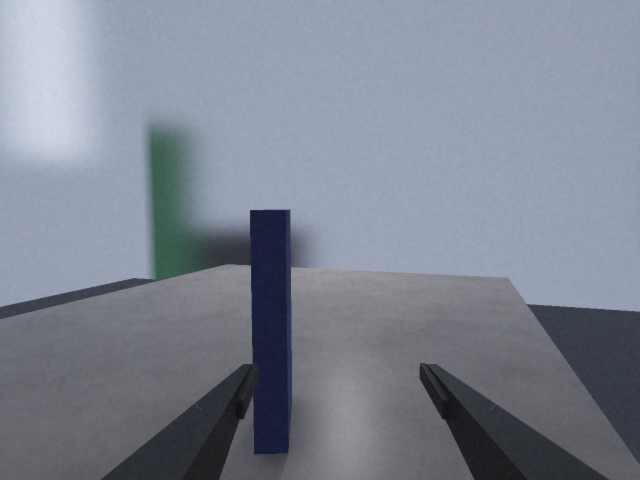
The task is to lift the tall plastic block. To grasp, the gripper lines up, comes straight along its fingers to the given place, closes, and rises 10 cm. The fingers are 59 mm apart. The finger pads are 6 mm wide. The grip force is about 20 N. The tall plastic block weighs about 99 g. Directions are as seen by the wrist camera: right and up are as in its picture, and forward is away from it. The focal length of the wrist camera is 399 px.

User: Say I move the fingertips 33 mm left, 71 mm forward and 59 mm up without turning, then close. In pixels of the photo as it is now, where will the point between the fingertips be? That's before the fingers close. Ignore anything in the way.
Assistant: (273, 219)

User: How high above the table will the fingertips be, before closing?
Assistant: 113 mm

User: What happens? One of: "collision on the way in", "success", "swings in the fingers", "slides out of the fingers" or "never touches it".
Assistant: success
